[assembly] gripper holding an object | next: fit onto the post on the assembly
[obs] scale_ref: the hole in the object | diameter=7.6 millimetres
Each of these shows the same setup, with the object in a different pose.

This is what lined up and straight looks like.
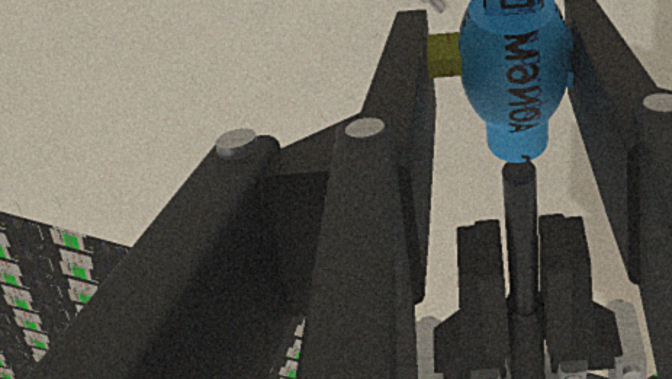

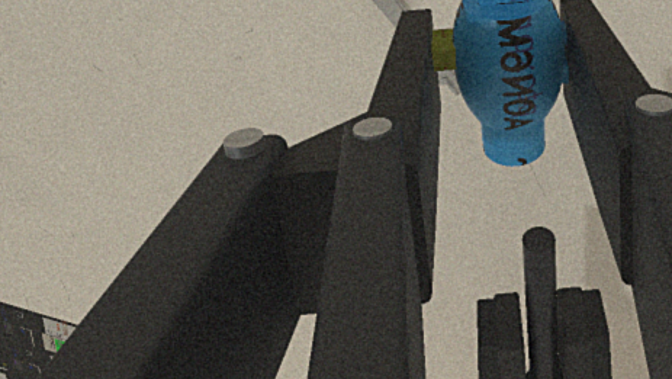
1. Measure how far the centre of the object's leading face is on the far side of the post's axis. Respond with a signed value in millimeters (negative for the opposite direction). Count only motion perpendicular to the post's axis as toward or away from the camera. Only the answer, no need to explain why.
-1.2
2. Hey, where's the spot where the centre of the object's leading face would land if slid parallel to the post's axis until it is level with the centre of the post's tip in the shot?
(519, 244)

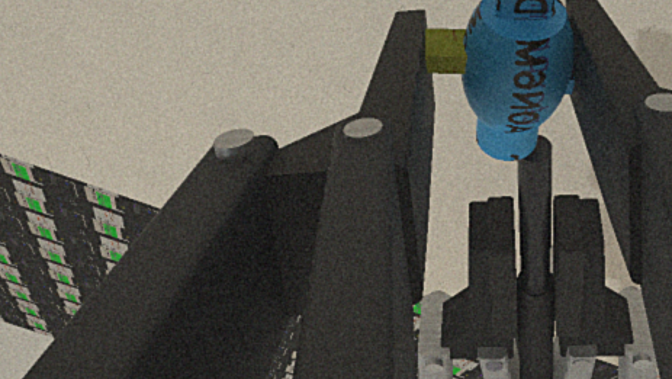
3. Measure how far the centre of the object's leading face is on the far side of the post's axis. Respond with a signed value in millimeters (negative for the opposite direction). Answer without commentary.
+0.6
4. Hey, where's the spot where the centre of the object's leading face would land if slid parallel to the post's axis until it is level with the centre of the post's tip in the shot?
(506, 146)

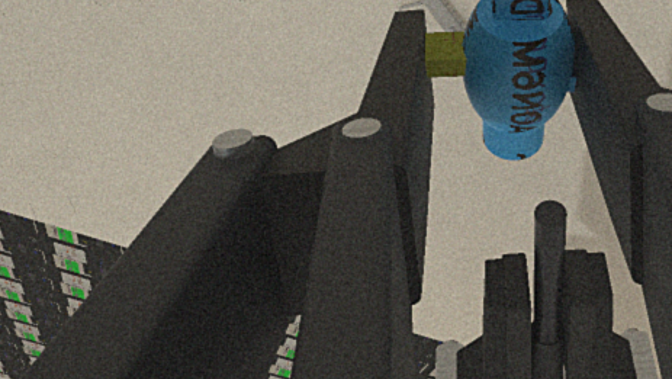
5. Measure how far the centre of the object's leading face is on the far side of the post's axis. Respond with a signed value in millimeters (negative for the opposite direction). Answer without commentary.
0.0
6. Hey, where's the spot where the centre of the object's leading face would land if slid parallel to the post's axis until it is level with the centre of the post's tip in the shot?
(514, 212)

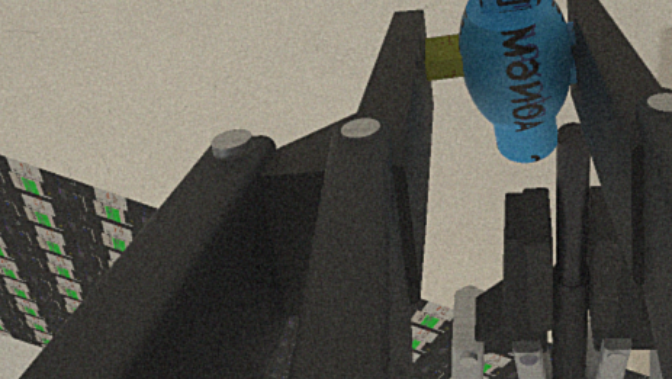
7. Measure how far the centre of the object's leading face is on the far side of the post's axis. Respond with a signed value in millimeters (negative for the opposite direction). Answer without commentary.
-3.5
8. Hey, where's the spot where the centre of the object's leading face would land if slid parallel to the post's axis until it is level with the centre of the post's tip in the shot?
(527, 148)

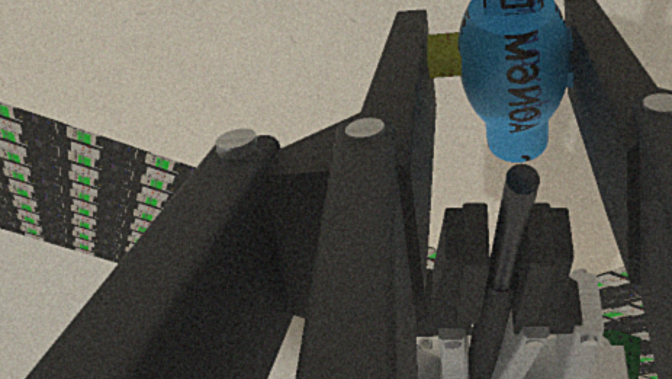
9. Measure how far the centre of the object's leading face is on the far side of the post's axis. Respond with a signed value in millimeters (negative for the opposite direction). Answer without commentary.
+1.8
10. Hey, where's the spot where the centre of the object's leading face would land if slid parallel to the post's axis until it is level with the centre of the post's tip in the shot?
(511, 168)

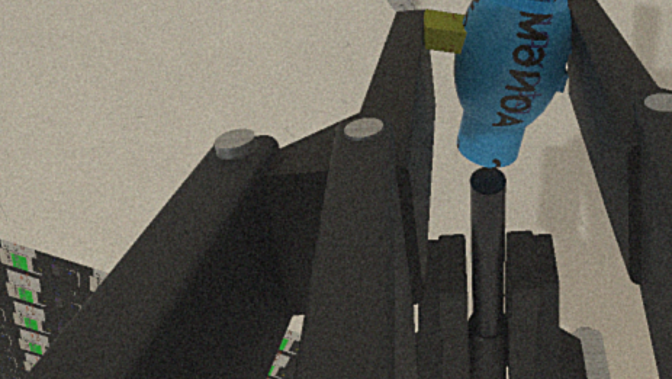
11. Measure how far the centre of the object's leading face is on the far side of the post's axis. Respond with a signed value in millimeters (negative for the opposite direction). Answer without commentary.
+1.7
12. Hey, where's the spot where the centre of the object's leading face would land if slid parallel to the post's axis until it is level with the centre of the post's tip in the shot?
(487, 173)

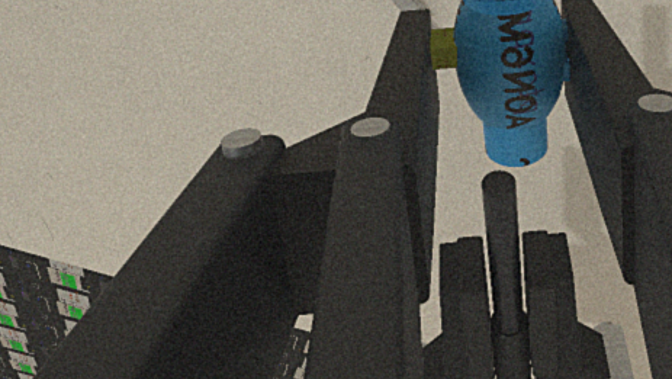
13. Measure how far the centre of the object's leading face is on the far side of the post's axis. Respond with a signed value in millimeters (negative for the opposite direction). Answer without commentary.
-1.8
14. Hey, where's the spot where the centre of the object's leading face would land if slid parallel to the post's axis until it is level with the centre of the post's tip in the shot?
(518, 189)
